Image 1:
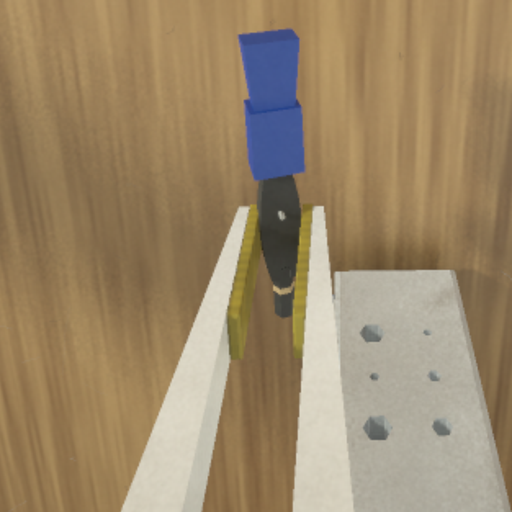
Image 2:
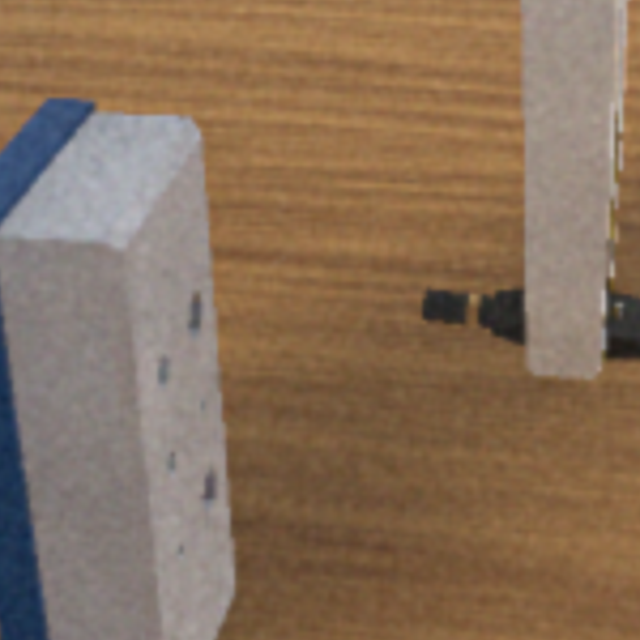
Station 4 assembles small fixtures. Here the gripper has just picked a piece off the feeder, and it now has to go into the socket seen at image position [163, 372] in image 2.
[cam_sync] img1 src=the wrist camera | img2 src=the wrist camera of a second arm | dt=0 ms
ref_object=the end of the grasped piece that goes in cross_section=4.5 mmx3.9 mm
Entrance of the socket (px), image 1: (442, 426)
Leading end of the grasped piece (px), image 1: (285, 311)
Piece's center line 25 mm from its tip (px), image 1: (278, 209)
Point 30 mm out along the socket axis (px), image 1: (448, 317)
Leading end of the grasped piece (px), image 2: (424, 304)
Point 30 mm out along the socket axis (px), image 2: (414, 392)
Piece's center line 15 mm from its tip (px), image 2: (536, 317)
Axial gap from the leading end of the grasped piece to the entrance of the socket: 25.3 mm
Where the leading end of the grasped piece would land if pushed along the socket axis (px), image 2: (238, 291)
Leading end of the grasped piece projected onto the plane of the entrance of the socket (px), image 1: (288, 400)

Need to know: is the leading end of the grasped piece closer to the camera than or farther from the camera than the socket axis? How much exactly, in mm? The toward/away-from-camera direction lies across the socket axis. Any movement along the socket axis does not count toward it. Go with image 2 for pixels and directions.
32.9 mm farther

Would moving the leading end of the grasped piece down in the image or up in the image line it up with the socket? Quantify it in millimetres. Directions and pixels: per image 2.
10.9 mm down

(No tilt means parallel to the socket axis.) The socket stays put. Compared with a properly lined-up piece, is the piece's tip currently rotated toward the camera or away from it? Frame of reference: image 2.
The tip is rotated 3° toward the camera.

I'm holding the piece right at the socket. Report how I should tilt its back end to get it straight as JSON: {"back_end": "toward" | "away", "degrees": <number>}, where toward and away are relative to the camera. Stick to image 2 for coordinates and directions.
{"back_end": "toward", "degrees": 3}

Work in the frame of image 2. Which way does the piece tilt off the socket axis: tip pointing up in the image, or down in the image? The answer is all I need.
Up

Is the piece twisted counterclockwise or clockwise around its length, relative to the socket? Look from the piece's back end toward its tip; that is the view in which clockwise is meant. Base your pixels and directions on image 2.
Counterclockwise
